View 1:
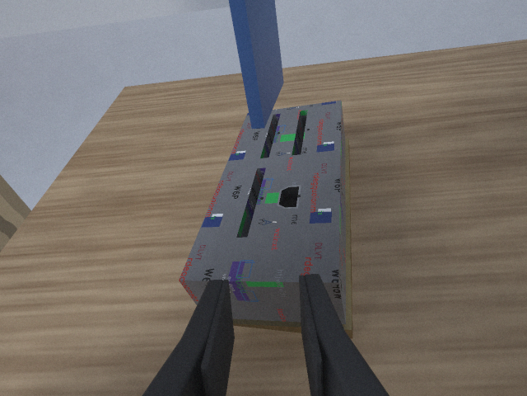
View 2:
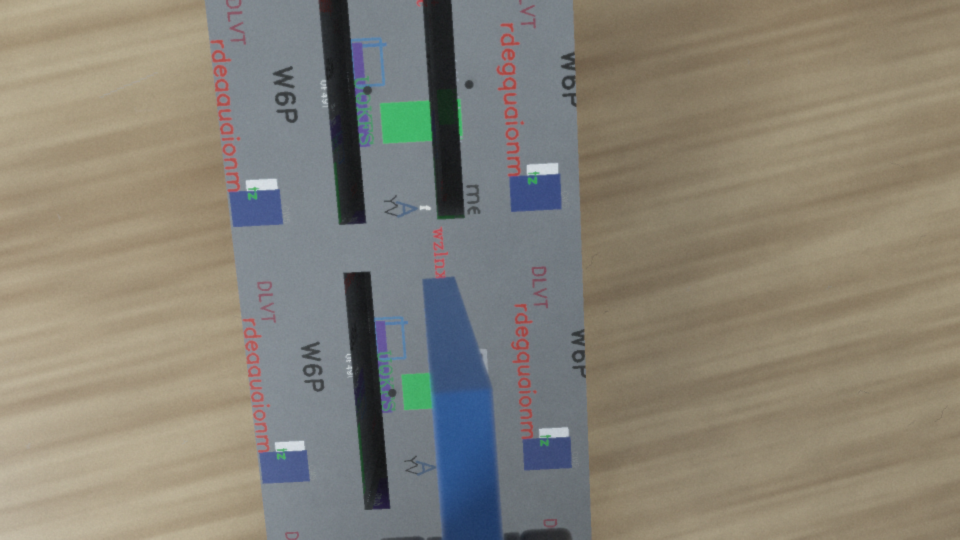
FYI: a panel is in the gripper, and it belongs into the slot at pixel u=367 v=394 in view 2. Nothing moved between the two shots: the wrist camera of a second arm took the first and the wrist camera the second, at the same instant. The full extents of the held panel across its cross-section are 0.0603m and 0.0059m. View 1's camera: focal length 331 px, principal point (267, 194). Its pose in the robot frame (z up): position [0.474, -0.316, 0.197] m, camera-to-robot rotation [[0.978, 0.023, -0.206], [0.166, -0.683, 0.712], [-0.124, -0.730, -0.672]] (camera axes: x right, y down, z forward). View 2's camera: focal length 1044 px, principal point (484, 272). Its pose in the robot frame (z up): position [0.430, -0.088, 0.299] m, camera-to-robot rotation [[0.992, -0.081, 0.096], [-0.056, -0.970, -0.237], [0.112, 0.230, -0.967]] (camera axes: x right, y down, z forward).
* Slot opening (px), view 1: (252, 199)
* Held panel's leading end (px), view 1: (269, 103)
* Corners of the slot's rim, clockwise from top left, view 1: (257, 168), (266, 167), (247, 237), (236, 237)
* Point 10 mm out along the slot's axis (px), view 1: (248, 187)
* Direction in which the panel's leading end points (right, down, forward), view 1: [0.14, 0.81, 0.58]
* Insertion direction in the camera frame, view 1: [0.24, 0.73, 0.64]
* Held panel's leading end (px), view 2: (450, 437)
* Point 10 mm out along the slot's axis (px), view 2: (362, 409)
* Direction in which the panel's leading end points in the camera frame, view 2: [-0.07, -0.12, 0.99]
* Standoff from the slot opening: 56.0 mm
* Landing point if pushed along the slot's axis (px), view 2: (458, 345)
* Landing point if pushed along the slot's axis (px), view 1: (290, 184)
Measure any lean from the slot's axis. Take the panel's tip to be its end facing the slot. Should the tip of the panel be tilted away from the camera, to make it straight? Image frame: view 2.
No
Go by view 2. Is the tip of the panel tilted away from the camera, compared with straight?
Yes
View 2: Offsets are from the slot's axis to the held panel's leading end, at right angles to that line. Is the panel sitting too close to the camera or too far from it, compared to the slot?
Too close
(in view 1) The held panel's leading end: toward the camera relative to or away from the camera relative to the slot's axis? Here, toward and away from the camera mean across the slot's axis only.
Away
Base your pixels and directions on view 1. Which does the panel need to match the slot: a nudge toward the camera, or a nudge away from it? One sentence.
It needs a nudge toward the camera.
